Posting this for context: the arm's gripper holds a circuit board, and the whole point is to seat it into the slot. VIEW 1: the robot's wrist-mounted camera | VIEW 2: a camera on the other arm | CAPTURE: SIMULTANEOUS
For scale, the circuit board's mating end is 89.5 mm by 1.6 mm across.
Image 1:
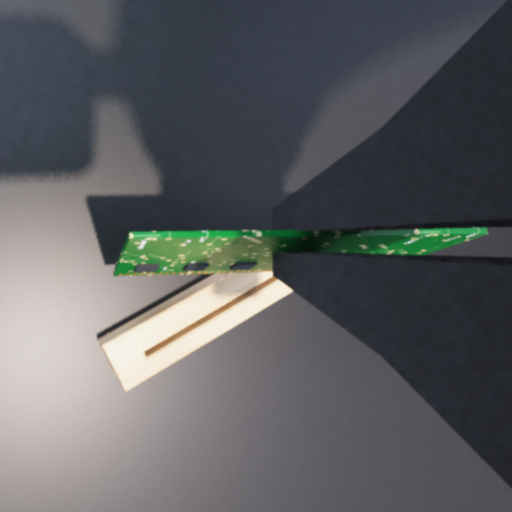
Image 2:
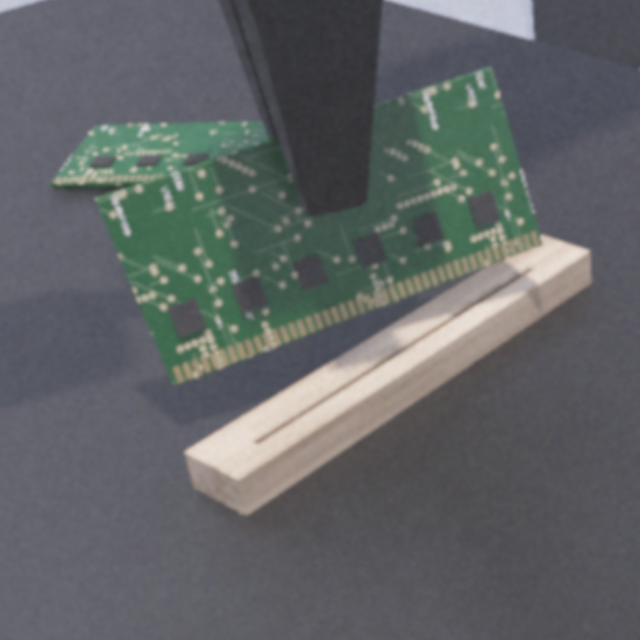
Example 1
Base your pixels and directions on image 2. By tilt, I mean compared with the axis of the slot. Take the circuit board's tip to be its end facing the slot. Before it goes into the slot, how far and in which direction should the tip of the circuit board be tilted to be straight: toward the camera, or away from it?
13° away from the camera
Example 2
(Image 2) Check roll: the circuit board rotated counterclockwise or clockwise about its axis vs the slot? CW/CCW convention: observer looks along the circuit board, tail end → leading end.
Clockwise
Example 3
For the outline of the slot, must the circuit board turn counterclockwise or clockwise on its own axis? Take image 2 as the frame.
Counterclockwise
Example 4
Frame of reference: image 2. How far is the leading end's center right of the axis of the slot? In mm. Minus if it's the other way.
-8
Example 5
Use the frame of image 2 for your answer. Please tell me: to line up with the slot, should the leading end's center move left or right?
Right
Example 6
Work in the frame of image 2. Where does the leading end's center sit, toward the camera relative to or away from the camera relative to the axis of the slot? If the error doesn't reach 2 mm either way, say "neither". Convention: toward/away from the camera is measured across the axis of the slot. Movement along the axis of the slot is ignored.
Away
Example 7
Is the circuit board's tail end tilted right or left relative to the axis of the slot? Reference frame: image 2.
Left
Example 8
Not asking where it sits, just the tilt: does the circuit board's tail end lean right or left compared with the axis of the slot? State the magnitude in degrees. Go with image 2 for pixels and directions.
Left, 10 deg
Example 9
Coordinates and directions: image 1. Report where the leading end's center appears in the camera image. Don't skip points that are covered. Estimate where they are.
[254, 270]
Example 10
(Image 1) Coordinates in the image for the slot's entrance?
[261, 287]
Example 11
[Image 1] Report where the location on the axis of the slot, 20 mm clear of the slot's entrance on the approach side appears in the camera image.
[295, 293]
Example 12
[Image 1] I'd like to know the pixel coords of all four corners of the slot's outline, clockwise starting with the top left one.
[149, 349], [356, 228], [358, 233], [152, 354]
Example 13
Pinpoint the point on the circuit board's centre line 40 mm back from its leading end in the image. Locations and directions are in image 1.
[315, 235]
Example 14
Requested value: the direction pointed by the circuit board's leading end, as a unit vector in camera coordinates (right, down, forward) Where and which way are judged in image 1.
[-0.17, 0.26, 0.95]
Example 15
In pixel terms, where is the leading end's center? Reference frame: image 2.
[365, 312]
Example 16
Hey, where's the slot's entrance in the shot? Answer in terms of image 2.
[406, 345]
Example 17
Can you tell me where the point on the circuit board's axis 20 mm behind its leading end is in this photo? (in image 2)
[337, 229]
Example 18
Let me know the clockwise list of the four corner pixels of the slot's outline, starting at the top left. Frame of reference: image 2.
[258, 435], [523, 267], [530, 270], [264, 438]
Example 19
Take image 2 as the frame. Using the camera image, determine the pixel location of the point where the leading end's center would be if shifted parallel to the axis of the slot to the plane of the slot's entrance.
[370, 340]
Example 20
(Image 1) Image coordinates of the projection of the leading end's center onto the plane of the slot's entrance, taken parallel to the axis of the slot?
[243, 268]
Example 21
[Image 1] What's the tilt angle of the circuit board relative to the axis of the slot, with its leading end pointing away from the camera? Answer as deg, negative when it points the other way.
9
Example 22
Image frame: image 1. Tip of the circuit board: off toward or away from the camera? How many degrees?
Away, 9°
